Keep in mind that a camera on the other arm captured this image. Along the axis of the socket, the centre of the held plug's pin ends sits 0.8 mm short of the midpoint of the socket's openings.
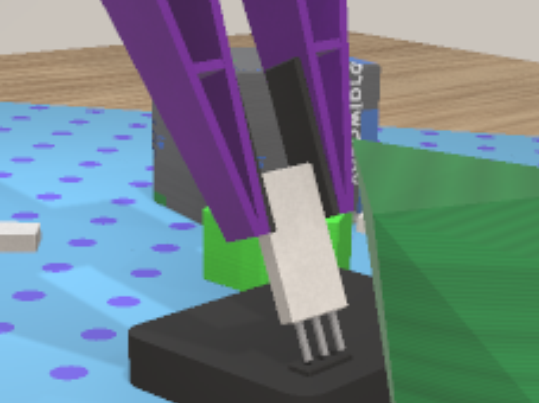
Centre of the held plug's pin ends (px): (324, 354)
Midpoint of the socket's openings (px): (320, 357)
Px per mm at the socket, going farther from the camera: 2.0
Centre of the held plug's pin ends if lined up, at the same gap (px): (320, 353)
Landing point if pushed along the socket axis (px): (324, 359)
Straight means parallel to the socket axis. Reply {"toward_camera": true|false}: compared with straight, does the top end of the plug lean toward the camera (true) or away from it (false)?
{"toward_camera": false}
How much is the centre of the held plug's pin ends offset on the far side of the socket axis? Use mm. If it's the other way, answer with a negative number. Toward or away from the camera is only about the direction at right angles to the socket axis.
-0.7
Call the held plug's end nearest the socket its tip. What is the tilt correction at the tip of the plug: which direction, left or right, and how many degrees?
Left, 16°
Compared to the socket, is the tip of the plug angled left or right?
Right.
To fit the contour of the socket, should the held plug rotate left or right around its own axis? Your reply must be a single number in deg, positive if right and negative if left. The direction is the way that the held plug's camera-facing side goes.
17
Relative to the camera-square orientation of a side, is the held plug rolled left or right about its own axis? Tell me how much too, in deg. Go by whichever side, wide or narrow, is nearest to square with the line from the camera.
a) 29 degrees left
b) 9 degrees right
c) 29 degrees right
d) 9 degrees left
c
